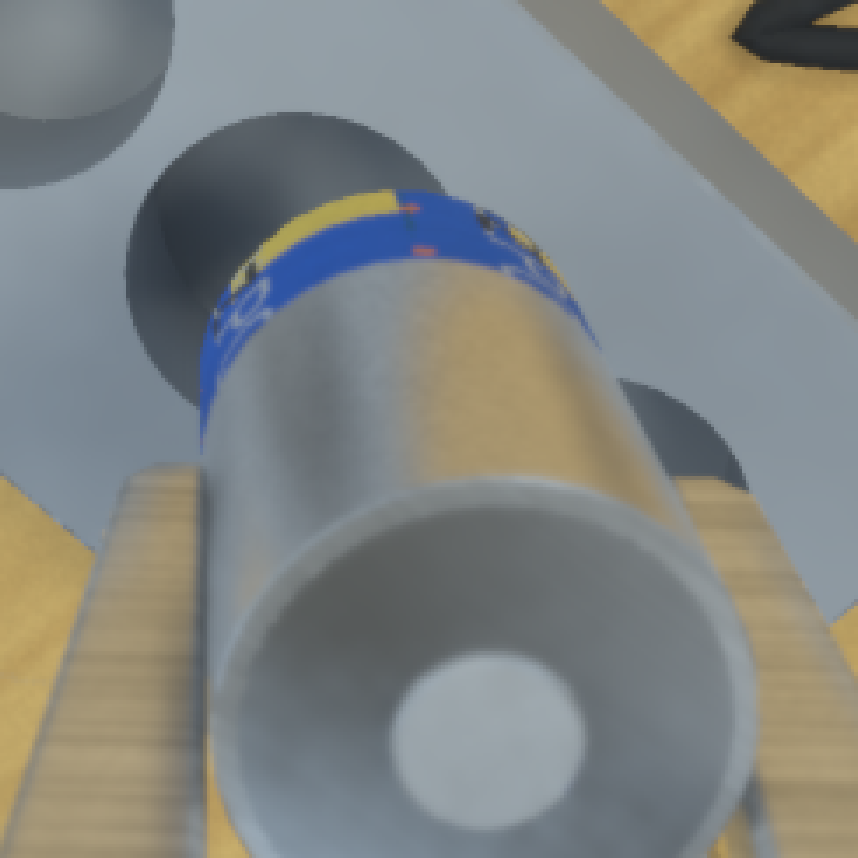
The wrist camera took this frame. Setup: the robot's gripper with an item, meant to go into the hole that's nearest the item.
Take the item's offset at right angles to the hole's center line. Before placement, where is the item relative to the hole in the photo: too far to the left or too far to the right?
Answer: It's too far to the right.
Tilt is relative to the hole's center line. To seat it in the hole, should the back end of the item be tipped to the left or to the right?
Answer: left
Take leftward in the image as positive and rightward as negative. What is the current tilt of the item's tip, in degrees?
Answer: 7°
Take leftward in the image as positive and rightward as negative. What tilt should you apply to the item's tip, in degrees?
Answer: -7°
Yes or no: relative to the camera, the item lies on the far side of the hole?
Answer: No
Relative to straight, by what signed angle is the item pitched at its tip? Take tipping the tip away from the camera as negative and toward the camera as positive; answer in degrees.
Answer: -4°
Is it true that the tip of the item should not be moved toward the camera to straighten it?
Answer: No
